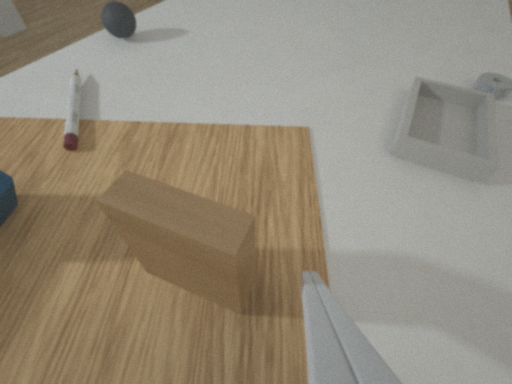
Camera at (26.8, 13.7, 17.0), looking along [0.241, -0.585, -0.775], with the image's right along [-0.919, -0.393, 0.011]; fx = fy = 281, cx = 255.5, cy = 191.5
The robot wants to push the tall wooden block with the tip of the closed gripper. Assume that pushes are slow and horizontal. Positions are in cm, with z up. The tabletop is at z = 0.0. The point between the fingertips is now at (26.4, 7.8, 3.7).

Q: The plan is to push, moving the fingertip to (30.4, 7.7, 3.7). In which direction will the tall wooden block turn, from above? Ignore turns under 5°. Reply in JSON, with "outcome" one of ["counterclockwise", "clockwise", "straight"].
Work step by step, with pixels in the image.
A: The push goes from (308, 280) to (234, 249).
In the image, it goes mostly left.
The center of mass is at (189, 249).
The push's line passes above the center of mass.
Pushing left, above the center of mass, turns it counterclockwise.
Answer: {"outcome": "counterclockwise"}
